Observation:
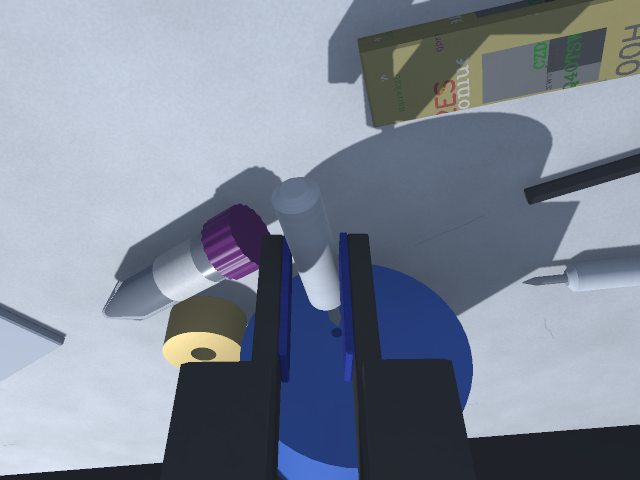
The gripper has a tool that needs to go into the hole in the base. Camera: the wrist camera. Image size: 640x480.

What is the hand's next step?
Tilt the tool's back end 9.3° right and 5.7° farther from the camera, pivoting on its tip. Shift the tool 1.8 mm farther from the camera. Then guide it straight in.
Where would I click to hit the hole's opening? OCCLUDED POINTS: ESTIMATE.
(336, 332)
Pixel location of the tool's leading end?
(337, 325)
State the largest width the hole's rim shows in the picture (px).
12 px
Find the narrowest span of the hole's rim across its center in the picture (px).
10 px
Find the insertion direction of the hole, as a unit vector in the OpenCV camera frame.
[0.02, 0.68, 0.73]
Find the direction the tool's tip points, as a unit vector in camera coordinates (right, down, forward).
[0.18, 0.60, 0.78]
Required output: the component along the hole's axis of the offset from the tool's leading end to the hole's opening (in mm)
6.1 mm
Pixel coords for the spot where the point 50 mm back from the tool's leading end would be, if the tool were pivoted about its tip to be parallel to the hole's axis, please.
(340, 178)
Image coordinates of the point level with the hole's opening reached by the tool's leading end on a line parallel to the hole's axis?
(337, 338)
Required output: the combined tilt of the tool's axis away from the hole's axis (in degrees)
10.9°
